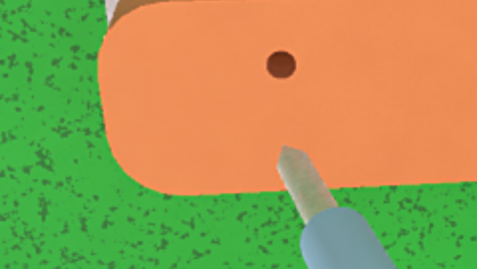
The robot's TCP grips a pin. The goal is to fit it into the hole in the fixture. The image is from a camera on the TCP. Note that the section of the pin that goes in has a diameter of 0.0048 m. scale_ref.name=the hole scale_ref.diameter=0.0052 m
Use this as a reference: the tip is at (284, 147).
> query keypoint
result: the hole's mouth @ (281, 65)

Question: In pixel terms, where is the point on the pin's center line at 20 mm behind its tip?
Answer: (313, 200)
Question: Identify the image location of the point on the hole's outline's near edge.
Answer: (280, 50)
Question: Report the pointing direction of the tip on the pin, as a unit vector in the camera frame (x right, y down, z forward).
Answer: [-0.27, -0.41, 0.87]
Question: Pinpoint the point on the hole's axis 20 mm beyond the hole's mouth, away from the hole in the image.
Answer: (281, 113)
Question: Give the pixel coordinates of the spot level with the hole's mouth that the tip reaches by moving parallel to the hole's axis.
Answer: (282, 68)
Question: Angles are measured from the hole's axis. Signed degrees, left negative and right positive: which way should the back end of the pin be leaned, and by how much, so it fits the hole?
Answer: -11°
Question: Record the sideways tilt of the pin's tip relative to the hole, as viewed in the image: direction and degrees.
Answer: Left, 11°
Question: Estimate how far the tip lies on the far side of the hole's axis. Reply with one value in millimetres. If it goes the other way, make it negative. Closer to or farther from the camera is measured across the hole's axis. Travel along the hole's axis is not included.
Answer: 1
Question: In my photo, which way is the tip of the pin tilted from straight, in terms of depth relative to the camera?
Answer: Away from the camera
